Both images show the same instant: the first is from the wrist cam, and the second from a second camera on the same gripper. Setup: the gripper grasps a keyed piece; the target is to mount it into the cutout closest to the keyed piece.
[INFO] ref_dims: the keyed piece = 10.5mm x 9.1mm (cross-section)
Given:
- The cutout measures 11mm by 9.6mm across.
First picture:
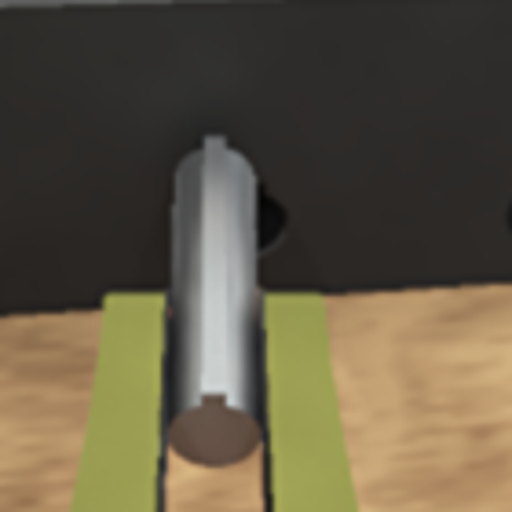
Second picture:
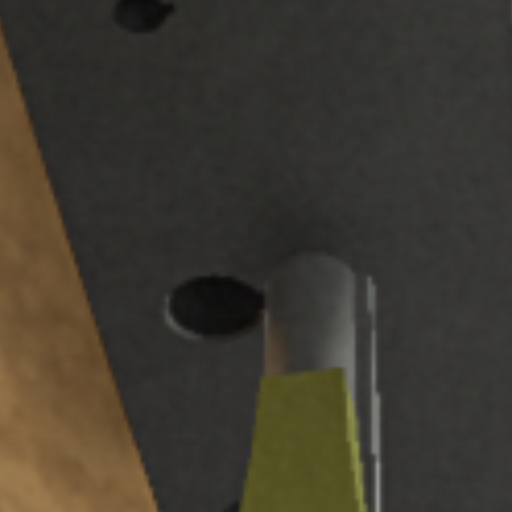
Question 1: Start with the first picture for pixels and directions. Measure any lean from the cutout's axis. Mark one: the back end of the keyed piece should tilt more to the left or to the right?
right
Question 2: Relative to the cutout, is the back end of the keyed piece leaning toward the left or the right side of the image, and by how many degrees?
Toward the left side, 9 degrees
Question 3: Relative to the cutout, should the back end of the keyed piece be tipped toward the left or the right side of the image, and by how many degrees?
Toward the right side, 9 degrees
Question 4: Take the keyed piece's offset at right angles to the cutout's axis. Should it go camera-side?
No.
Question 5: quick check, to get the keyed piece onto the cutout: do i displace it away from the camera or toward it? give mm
away from the camera, 11.7 mm
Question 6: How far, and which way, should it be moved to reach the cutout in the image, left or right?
2.4 mm right
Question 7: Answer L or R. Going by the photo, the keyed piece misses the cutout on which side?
L
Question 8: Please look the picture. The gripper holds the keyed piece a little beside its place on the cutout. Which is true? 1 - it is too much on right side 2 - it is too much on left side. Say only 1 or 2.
2
